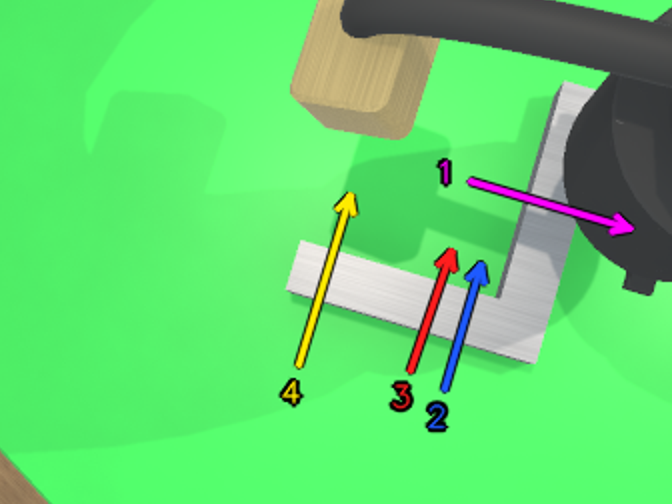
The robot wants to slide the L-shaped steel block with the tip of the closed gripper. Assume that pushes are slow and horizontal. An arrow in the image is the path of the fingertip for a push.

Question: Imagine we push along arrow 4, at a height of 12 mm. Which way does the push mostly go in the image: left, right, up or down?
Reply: up

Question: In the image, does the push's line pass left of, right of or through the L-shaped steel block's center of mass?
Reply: Left of it

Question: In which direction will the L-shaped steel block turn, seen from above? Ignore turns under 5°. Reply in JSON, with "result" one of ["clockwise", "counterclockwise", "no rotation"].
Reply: {"result": "clockwise"}
